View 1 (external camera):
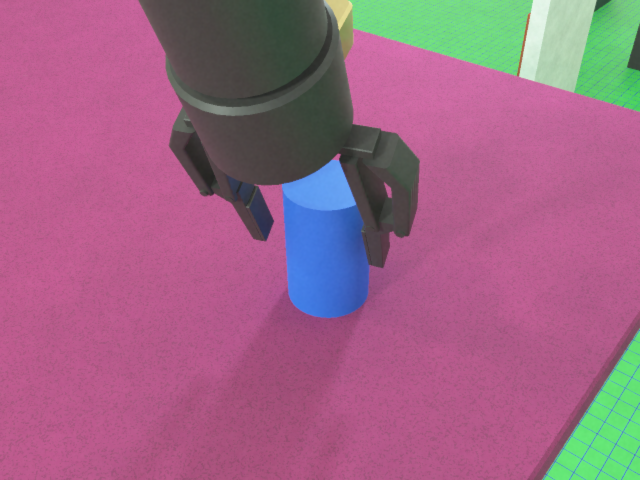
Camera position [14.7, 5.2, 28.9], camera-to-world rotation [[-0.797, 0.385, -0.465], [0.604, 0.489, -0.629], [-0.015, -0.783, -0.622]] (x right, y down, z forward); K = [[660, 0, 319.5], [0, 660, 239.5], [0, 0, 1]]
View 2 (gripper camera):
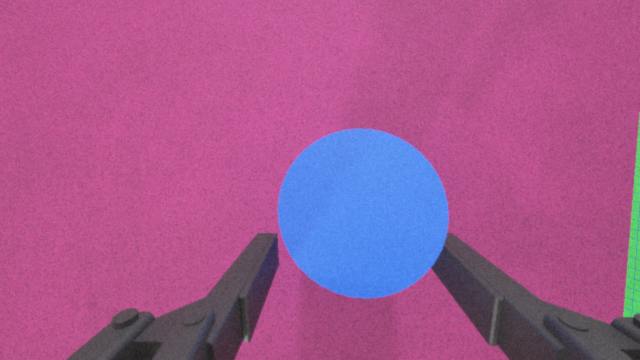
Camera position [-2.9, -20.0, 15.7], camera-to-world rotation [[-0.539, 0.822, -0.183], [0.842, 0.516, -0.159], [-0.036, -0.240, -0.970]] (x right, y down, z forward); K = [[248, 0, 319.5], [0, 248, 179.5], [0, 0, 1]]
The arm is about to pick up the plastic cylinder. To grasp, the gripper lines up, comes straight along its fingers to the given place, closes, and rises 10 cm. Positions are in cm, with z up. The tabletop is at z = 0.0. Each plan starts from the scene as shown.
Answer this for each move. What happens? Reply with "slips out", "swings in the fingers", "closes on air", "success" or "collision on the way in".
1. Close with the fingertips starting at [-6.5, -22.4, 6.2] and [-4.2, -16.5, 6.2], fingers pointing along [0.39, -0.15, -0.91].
success
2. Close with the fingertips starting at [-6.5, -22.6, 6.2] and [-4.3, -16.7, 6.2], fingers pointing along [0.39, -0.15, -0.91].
success
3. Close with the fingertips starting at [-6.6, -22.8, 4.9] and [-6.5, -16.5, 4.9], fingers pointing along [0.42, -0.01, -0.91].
slips out
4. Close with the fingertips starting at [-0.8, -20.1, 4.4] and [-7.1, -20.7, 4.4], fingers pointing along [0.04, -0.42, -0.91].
success
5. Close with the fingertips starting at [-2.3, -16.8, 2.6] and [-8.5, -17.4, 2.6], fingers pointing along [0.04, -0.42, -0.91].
slips out
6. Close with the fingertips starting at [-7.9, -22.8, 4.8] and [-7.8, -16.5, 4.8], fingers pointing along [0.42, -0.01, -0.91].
closes on air
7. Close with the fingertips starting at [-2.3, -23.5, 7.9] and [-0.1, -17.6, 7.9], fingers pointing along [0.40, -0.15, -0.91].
slips out
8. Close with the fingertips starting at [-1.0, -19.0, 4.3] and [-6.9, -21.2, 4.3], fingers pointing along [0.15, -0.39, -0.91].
success
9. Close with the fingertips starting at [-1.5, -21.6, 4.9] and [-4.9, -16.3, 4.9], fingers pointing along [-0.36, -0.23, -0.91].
success
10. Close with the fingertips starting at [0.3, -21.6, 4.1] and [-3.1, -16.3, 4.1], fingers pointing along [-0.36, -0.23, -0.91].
slips out
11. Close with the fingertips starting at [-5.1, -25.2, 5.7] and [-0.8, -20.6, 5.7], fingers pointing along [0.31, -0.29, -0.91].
collision on the way in
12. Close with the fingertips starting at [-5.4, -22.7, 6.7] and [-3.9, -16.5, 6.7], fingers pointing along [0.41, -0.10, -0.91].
success
